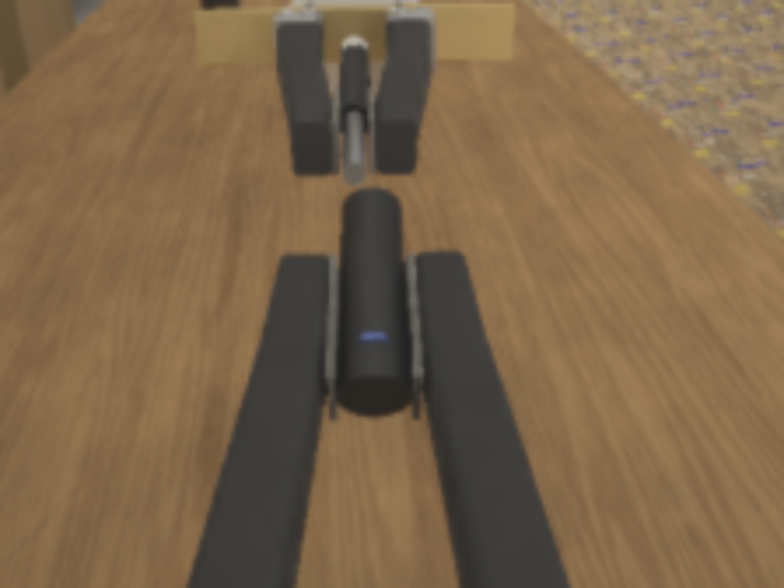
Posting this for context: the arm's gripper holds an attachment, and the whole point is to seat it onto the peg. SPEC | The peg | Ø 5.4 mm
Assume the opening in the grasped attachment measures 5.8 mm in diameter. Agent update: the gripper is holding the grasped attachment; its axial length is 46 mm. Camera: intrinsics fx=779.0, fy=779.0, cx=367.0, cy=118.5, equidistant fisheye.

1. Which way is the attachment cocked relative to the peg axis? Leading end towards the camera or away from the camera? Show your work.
Leading end at (371, 209)
30 mm back along its center line: (373, 321)
If it were straight, that would be at (374, 283)
The difference has a component of 42.2 px away from the camera
At about 4.79 px/mm, that's 42.2 / 4.79 = 8.8 mm
Its tail end leans asin(8.8 / 30) = 17° that way, so its leading end points towards the camera
Answer: Towards
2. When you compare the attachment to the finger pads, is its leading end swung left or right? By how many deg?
0 degrees
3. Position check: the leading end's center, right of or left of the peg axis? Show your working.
Leading end at (371, 209), peg at (354, 174)
Gap along the axis ≈ 14.1 mm
Pushed straight on, it lands at (370, 182)
Its miss has a component of 15.8 px right
Scale that way ≈ 4.49 px/mm
Offset = 15.8 / 4.49 = 3.5 mm
Answer: Right
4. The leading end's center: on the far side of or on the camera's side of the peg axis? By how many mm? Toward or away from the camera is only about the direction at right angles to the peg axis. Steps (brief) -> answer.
Leading end at (371, 209), peg at (354, 174)
Gap along the axis ≈ 14.1 mm
Pushed straight on, it lands at (370, 182)
Its miss has a component of 8.6 px away from the camera
Scale that way ≈ 4.13 px/mm
Offset = 8.6 / 4.13 = 2.1 mm
Answer: 2.1 mm to the far side
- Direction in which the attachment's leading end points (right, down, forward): [-0.01, -0.58, 0.81]
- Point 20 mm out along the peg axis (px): (354, 212)
